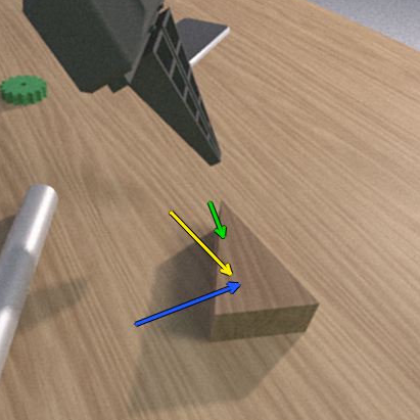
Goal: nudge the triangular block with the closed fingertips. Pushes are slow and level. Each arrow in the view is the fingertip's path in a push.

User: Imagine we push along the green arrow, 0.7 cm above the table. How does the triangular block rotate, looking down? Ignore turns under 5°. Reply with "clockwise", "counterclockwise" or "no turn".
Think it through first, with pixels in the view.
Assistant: The push goes from (210, 203) to (223, 236).
In the view, it goes mostly down.
The center of mass is at (245, 281). Projected to the push's height, it's at (243, 287).
The push's line passes through the center of mass.
Pushing down, through the center of mass, slides it with almost no turn.
Answer: no turn
